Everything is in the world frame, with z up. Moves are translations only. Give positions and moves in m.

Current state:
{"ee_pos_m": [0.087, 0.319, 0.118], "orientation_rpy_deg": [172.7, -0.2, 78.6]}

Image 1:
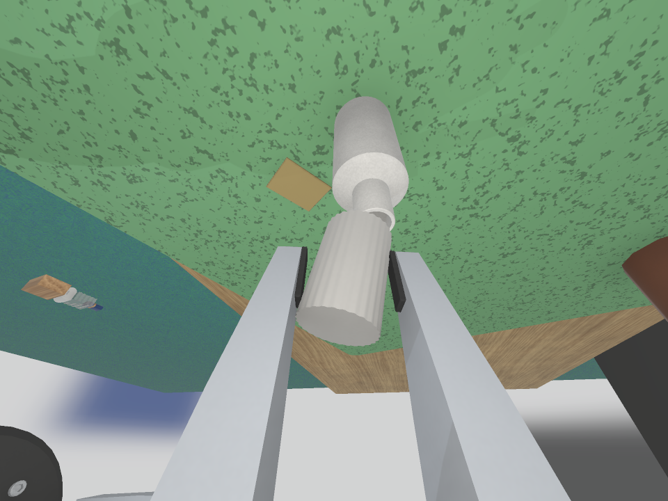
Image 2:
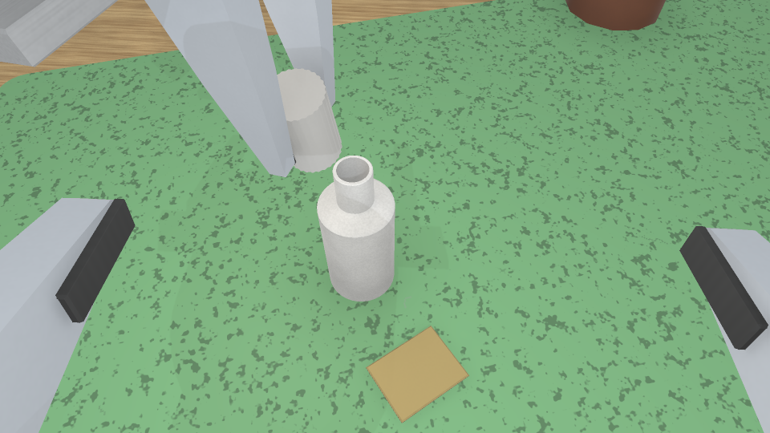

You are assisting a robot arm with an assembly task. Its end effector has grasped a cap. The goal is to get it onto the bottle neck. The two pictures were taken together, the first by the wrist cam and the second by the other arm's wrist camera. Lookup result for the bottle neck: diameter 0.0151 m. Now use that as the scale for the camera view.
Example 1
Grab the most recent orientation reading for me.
[172.7, -0.2, 78.6]

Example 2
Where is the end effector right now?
[0.087, 0.319, 0.118]

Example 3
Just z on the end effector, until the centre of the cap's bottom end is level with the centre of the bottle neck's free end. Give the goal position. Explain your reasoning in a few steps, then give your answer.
Now at [0.087, 0.319, 0.118]
Move by [0.000, 0.000, -0.015]
x: 0.087 + 0.000 = 0.087
y: 0.319 + 0.000 = 0.319
z: 0.118 - 0.015 = 0.103
Answer: [0.087, 0.319, 0.103]

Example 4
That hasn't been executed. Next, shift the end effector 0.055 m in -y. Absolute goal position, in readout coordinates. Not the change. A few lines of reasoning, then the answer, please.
Now at [0.087, 0.319, 0.118]
Move by [0.000, -0.055, 0.000]
x: 0.087 + 0.000 = 0.087
y: 0.319 - 0.055 = 0.264
z: 0.118 + 0.000 = 0.118
Answer: [0.087, 0.264, 0.118]
